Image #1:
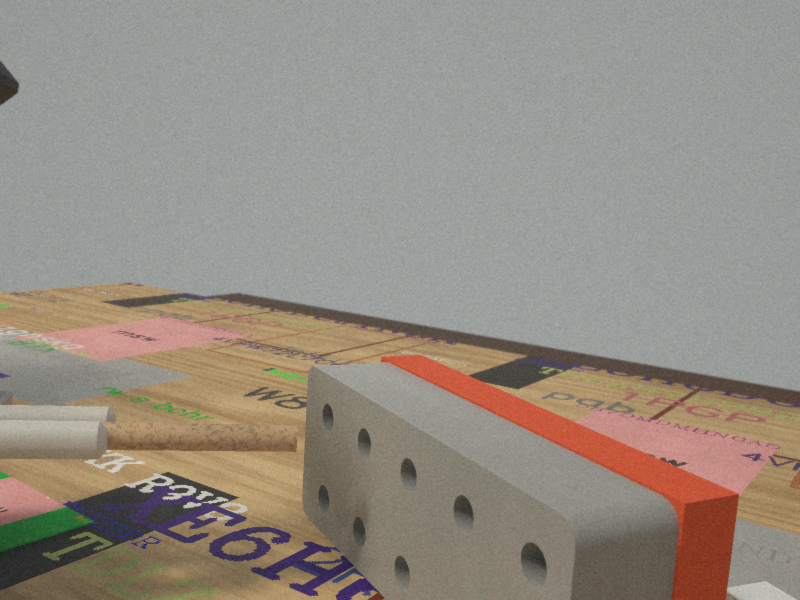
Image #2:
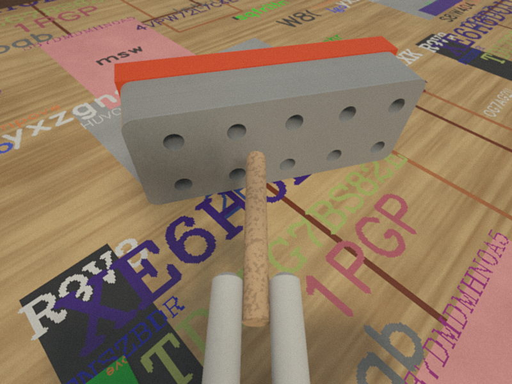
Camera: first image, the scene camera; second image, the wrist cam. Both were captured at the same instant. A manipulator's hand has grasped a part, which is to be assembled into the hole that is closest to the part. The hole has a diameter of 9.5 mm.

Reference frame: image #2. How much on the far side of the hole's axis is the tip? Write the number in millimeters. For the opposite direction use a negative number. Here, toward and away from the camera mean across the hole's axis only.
-4
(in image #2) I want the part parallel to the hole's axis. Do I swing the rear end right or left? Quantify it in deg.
16° right
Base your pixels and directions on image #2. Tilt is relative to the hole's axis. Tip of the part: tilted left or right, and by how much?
Right by 16°
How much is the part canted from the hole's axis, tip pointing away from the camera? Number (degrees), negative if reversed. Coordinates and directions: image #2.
+6
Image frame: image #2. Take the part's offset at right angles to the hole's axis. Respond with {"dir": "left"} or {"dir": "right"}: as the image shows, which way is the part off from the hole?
{"dir": "right"}
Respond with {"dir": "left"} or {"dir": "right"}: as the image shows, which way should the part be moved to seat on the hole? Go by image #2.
{"dir": "left"}
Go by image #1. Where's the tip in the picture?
[296, 438]
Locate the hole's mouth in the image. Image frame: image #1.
[364, 443]
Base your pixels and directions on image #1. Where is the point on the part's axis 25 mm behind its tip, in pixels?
[209, 437]
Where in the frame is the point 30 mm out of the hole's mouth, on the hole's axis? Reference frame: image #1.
[271, 453]
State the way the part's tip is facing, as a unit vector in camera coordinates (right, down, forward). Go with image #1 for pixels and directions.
[0.98, 0.05, 0.20]
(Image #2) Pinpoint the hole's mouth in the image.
[236, 132]
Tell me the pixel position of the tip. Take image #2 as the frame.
[255, 158]
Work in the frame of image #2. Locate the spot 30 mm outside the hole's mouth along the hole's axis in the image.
[255, 178]
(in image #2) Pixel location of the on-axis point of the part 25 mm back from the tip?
[255, 206]
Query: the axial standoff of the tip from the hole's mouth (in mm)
23
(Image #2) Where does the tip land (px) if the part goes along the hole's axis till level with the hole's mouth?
[241, 123]
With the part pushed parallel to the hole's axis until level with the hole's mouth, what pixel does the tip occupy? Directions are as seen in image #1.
[368, 431]
